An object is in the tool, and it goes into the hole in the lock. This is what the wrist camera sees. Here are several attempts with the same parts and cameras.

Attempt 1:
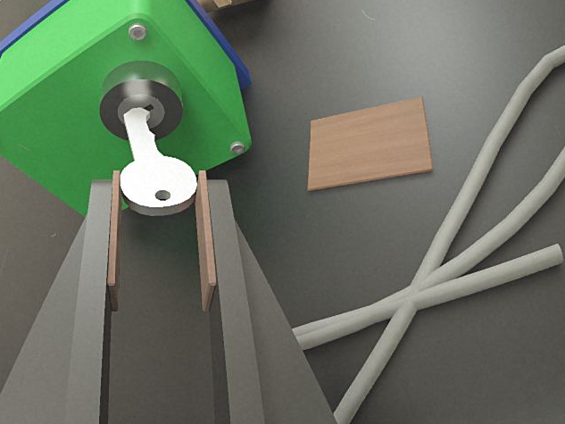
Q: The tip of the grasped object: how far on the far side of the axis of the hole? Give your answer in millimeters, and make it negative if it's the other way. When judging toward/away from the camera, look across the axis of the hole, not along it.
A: -2.8
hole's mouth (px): (141, 112)

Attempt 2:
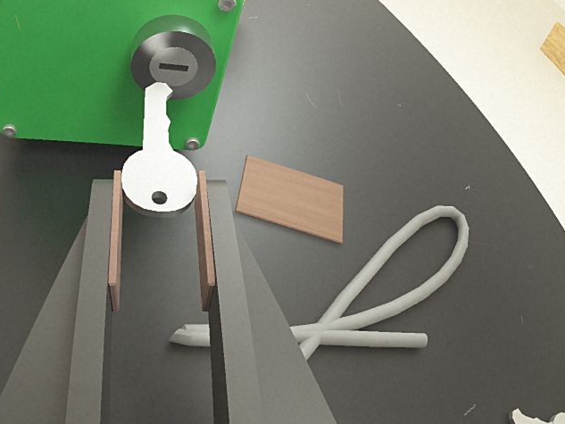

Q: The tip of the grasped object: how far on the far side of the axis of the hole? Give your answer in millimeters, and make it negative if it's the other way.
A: +0.6
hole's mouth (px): (173, 67)

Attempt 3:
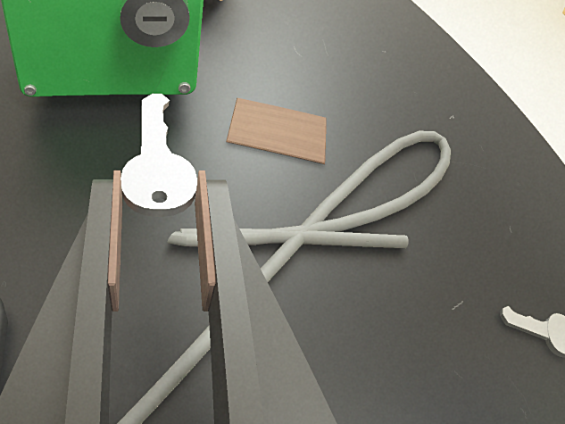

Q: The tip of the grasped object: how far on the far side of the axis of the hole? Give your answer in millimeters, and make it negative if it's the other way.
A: 0.0
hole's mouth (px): (154, 18)

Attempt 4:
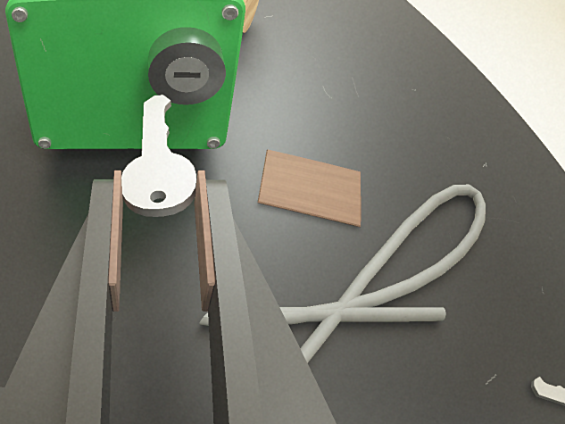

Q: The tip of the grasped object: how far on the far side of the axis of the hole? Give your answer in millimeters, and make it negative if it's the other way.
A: -5.3
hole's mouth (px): (187, 75)
